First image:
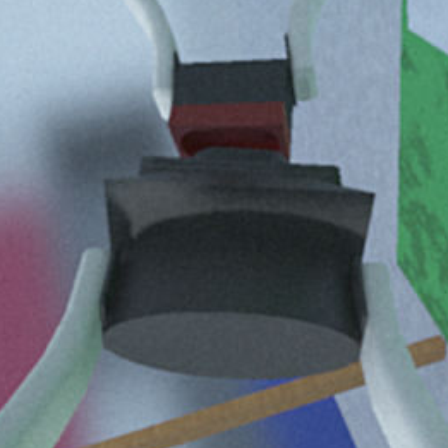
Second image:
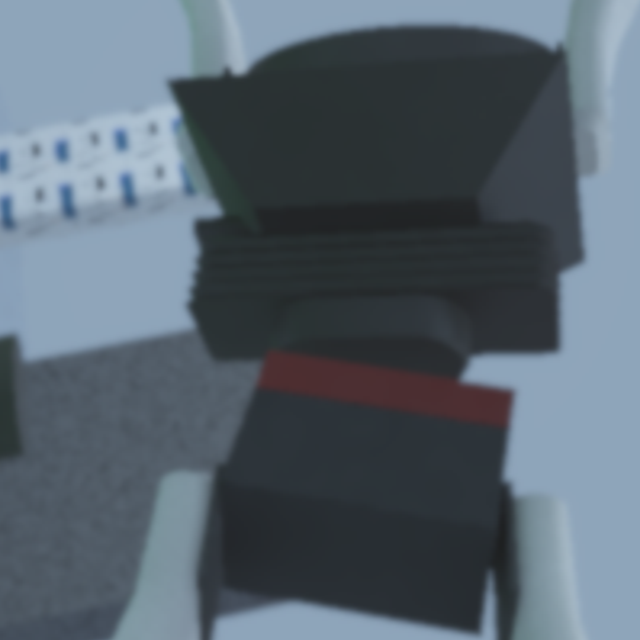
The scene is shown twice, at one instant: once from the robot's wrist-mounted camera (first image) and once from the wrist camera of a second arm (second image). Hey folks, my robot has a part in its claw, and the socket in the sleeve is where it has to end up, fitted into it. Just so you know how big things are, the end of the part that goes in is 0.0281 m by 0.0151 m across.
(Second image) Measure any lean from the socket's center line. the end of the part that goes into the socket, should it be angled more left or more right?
left
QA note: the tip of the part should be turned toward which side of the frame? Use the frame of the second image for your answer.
Left
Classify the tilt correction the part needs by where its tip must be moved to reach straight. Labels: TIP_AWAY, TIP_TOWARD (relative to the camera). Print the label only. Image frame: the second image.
TIP_TOWARD
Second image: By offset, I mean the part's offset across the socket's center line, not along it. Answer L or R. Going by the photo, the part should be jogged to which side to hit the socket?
R
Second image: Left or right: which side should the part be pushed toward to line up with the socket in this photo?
right
